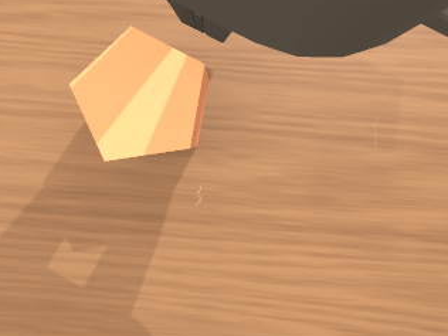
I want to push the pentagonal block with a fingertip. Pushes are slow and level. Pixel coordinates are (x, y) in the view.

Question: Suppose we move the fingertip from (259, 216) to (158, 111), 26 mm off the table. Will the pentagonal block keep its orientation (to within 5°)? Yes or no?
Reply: Yes
